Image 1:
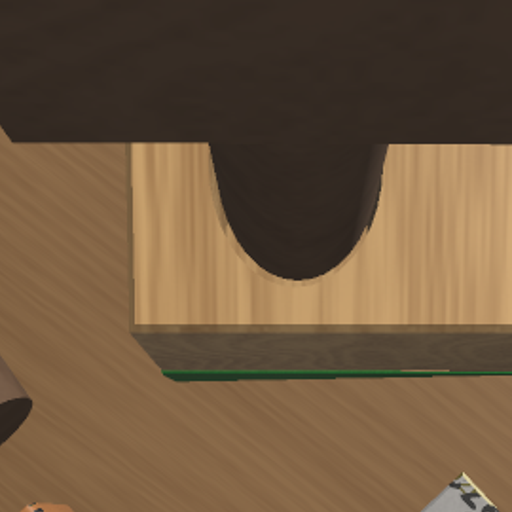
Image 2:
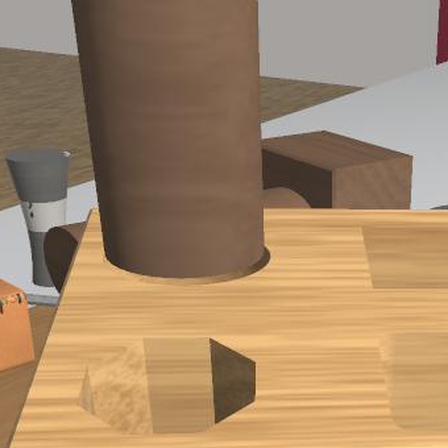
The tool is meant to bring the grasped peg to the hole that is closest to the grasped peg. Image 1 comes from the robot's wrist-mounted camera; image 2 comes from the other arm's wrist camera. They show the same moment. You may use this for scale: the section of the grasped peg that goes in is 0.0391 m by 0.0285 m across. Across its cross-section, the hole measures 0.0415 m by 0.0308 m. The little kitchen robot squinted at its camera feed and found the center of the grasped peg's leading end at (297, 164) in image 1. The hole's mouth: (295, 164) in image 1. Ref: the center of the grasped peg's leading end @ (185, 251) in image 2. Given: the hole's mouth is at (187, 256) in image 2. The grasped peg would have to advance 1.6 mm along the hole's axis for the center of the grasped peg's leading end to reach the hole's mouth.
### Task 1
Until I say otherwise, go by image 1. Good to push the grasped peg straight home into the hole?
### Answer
Yes. It's lined up and straight, so slide it straight in.
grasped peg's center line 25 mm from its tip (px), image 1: (298, 109)
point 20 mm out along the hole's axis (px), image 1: (295, 122)
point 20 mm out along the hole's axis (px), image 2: (181, 181)
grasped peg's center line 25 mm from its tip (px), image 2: (177, 155)
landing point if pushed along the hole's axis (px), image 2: (185, 256)
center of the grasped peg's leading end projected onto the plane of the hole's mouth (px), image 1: (297, 167)
